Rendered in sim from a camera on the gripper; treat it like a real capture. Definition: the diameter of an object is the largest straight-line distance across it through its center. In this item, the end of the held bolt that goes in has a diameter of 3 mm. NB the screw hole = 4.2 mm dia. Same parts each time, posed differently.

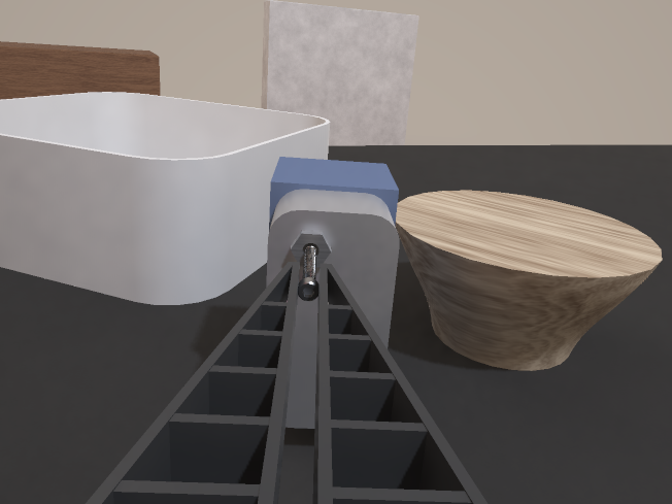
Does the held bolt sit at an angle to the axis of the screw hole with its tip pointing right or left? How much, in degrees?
0°

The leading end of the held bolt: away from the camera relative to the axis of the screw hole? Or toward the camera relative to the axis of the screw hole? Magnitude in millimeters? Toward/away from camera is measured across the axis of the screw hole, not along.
0.0 mm
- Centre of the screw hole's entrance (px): [310, 250]
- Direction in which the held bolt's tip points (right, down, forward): [-0.04, -0.33, 0.94]

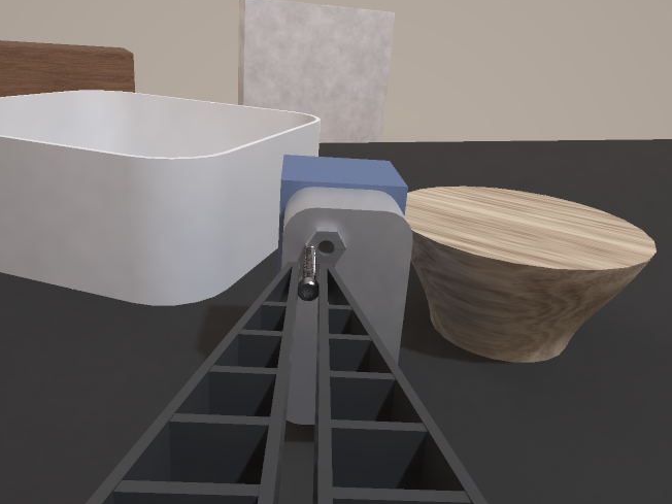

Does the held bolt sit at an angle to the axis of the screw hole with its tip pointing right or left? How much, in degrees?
Right, 2°

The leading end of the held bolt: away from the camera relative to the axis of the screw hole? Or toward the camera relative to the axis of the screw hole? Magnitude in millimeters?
Away, 0.1 mm
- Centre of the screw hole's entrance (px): [326, 248]
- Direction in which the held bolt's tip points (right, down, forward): [-0.04, -0.33, 0.94]

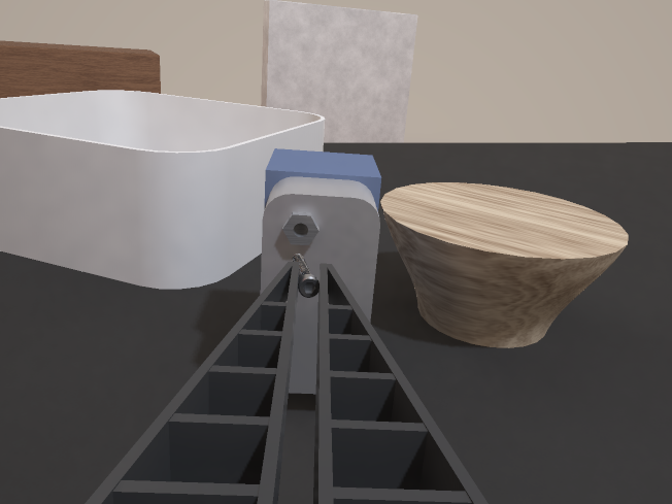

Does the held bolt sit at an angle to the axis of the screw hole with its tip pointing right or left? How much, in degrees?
Left, 8°

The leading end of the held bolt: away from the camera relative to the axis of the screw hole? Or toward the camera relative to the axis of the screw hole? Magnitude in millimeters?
Away, 1.2 mm
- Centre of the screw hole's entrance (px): [300, 230]
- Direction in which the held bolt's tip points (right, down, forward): [-0.19, -0.21, 0.96]

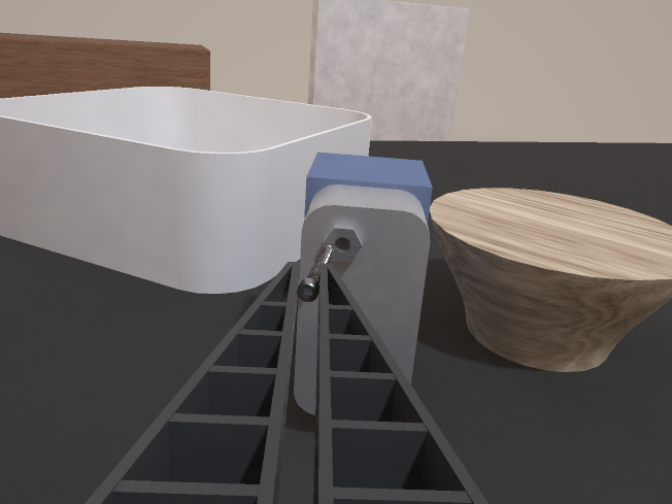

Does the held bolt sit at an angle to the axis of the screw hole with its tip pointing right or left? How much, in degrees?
Right, 6°
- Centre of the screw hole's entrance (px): [342, 245]
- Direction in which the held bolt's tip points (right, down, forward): [0.15, -0.35, 0.92]

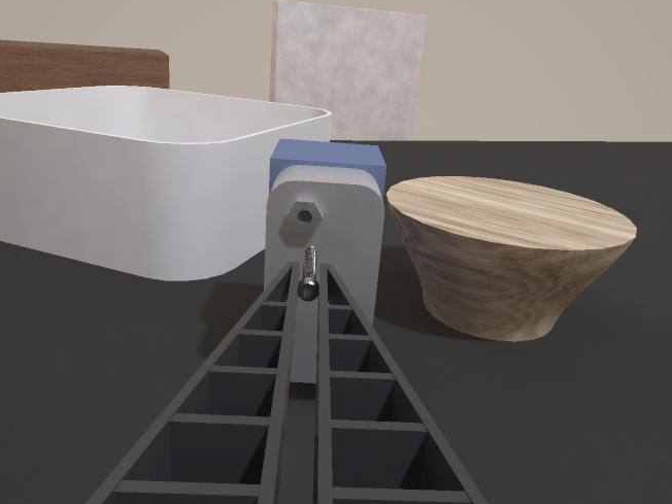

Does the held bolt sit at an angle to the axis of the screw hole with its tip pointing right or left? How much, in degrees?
Left, 1°

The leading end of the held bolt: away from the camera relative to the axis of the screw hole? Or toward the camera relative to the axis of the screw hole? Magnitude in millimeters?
Away, 2.6 mm
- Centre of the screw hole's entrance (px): [304, 217]
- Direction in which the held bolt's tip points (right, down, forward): [-0.04, -0.33, 0.94]

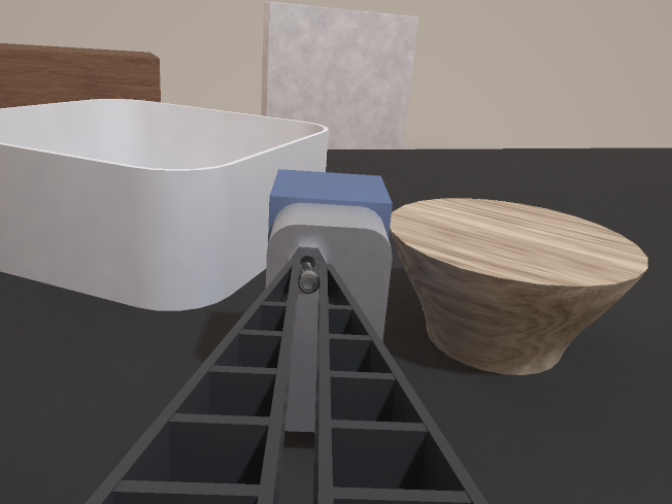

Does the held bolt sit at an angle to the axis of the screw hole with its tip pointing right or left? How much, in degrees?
Left, 2°

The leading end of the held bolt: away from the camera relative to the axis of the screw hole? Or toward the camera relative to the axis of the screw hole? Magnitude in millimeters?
Toward, 1.4 mm
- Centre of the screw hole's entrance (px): [307, 263]
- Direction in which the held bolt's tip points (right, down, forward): [-0.09, -0.07, 0.99]

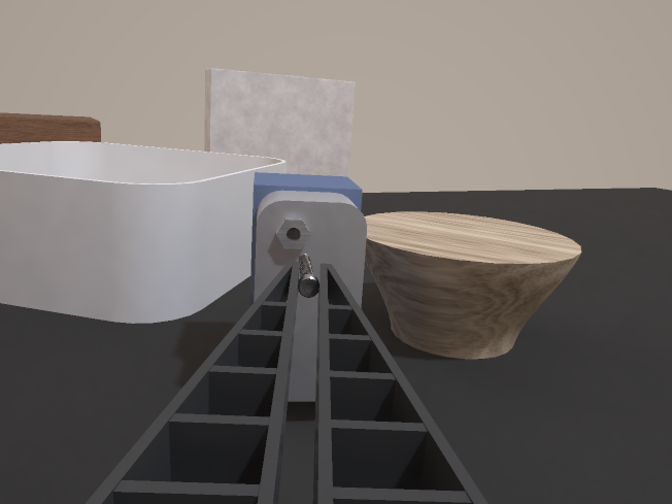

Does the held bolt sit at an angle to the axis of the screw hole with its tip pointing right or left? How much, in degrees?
Right, 2°

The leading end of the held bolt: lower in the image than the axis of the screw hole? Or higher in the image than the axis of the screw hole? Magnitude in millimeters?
Lower, 0.2 mm
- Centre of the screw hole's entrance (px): [293, 234]
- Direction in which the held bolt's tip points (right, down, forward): [-0.11, -0.20, 0.97]

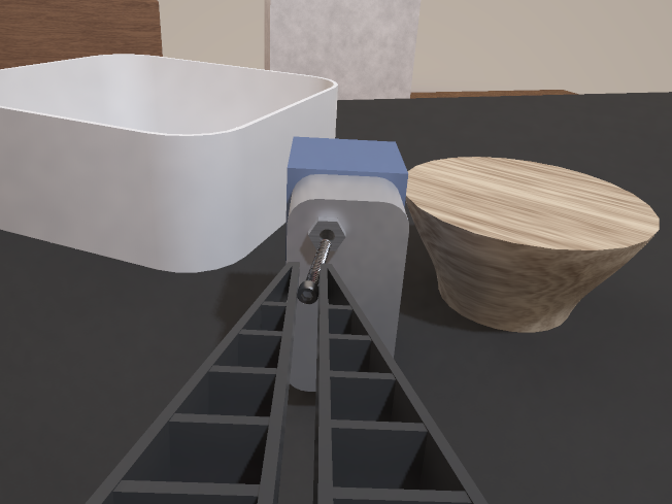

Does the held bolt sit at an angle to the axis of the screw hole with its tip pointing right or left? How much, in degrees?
Right, 10°

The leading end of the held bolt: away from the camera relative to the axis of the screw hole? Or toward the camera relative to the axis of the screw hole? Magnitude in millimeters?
Toward, 3.4 mm
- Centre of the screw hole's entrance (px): [327, 236]
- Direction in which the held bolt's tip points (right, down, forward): [0.14, -0.44, 0.89]
